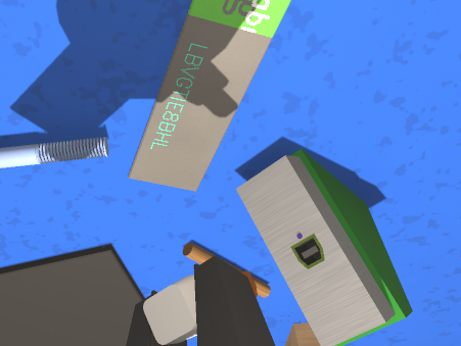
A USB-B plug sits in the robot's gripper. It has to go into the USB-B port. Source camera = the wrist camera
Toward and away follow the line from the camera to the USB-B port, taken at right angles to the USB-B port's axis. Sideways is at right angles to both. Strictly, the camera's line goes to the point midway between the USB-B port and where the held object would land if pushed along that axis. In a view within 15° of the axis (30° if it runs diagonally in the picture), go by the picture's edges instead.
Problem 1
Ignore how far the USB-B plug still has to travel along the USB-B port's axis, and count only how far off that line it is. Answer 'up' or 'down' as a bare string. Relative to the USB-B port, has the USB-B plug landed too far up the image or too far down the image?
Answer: down
